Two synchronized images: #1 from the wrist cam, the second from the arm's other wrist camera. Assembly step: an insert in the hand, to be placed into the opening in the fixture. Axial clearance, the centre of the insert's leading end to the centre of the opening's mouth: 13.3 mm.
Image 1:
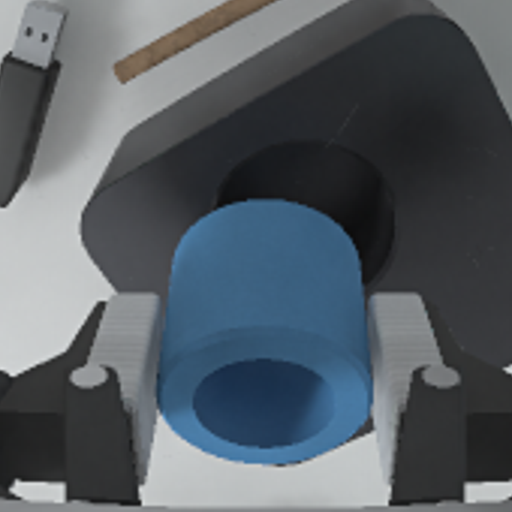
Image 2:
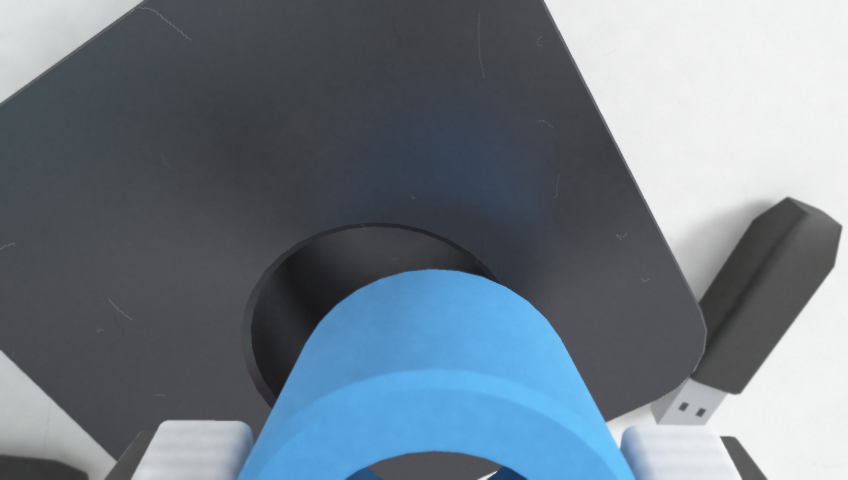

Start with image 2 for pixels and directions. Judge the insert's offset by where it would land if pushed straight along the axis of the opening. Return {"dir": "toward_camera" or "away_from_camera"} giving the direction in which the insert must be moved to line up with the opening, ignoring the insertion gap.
{"dir": "away_from_camera"}
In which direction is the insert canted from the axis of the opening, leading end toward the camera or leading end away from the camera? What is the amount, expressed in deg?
Away, 14°
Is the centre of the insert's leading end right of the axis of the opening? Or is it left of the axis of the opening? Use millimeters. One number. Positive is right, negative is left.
+6.5
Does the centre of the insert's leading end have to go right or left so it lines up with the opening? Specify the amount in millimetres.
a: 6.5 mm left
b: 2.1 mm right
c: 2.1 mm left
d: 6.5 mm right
a
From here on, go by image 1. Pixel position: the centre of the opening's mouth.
(304, 232)
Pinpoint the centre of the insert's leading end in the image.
(266, 274)
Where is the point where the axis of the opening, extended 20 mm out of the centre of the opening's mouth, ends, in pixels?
(308, 287)
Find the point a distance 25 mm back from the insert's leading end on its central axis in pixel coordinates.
(264, 393)
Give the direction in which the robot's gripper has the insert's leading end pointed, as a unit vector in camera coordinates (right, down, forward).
[0.01, -0.65, 0.76]
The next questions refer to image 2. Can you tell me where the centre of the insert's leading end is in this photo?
(434, 408)
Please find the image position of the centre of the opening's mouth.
(380, 349)
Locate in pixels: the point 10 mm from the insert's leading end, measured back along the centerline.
(434, 456)
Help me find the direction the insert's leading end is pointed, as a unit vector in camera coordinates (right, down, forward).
[0.01, -0.20, 0.98]
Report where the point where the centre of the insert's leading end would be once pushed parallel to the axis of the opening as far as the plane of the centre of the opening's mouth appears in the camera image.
(433, 339)
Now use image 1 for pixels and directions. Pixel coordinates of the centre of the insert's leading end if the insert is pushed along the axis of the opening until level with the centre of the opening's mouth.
(267, 239)
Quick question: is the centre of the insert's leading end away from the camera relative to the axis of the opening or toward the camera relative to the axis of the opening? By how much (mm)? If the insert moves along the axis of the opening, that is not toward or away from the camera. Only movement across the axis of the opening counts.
Away, 1.2 mm
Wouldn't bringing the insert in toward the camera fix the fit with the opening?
Yes
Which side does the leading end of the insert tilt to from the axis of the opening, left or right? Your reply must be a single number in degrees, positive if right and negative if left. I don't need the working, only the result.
0
